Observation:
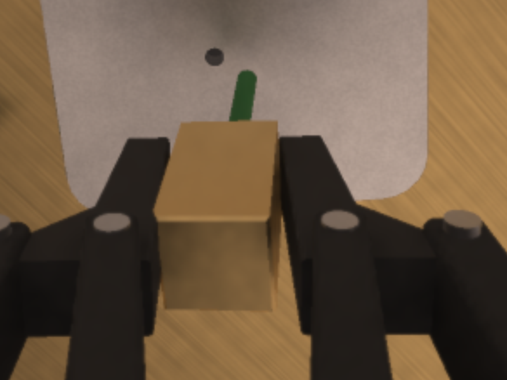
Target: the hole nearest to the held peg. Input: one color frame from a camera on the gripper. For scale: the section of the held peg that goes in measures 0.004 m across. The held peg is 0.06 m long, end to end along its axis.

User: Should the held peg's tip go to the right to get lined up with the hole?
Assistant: No

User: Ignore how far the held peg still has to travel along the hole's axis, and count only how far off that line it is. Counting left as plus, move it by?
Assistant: 6.7 mm

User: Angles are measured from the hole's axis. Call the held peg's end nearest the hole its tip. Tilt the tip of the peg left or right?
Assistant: Left

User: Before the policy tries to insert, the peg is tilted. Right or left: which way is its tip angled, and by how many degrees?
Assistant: Right, 6.4 degrees

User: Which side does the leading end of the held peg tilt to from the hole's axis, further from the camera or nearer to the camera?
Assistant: Nearer

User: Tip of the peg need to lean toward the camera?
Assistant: No

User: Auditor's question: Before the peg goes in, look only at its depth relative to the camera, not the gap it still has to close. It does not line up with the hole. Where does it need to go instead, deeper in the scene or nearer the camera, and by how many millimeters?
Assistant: Nearer the camera, 0.8 mm

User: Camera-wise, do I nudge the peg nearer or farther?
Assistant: nearer
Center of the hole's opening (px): [214, 57]
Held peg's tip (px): [247, 78]
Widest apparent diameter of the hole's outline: 19 px
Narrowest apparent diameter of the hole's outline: 18 px
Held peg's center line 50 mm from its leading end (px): [221, 224]
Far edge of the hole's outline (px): [215, 66]
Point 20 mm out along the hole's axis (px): [214, 90]
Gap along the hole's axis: 11.9 mm
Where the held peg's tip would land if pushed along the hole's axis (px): [245, 59]
